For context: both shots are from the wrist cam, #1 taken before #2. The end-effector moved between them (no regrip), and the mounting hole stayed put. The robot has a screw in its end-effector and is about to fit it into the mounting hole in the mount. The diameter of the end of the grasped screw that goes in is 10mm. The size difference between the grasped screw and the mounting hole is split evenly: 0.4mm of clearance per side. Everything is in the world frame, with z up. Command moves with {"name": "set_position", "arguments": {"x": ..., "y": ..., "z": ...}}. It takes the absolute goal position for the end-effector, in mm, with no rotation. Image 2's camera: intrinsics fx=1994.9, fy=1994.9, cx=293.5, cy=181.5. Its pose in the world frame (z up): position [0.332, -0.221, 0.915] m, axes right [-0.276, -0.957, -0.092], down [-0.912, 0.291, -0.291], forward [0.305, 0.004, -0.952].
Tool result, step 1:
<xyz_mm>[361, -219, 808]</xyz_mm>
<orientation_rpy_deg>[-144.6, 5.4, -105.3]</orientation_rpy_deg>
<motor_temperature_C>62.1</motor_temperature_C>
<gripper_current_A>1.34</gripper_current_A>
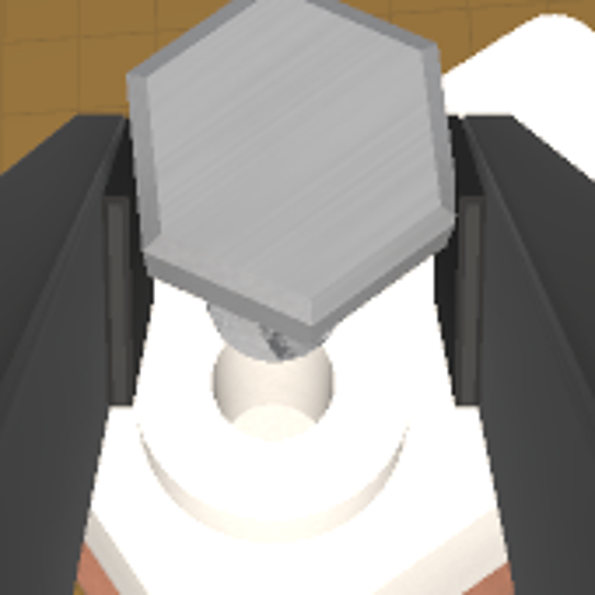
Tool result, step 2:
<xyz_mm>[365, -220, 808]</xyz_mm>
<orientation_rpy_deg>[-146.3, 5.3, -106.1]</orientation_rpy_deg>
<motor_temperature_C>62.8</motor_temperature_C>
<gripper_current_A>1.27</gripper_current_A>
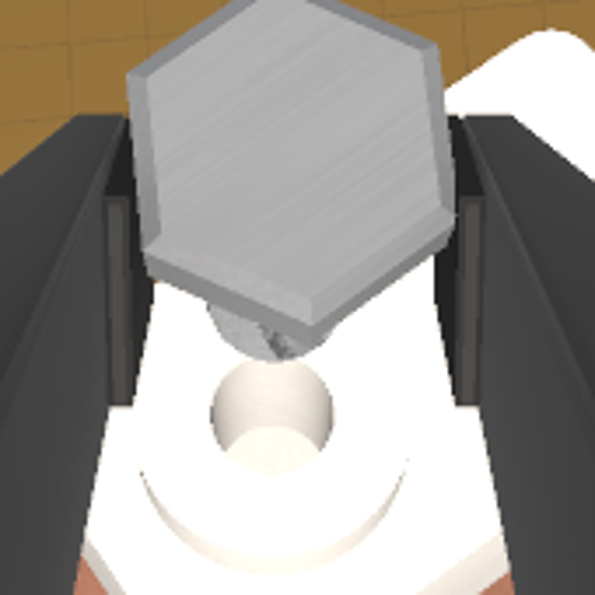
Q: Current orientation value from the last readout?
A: [-146.3, 5.3, -106.1]
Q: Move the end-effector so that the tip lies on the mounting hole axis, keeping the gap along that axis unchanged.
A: {"name": "set_position", "arguments": {"x": 365, "y": -220, "z": 808}}
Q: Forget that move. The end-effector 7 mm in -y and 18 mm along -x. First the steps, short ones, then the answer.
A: Now at [365, -220, 808]
Move by [-18, -7, 0]
x: 365 - 18 = 347
y: -220 - 7 = -227
z: 808 + 0 = 808
Final answer: {"name": "set_position", "arguments": {"x": 347, "y": -227, "z": 808}}
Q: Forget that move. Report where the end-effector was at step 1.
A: [361, -219, 808]
